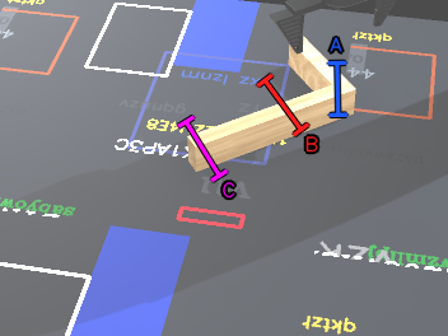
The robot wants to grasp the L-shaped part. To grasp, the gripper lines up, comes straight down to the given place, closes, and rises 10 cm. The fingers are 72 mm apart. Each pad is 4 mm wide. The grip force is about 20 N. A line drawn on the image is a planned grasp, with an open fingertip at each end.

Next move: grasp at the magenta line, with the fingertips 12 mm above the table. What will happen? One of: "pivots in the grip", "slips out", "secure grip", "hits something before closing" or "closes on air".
secure grip
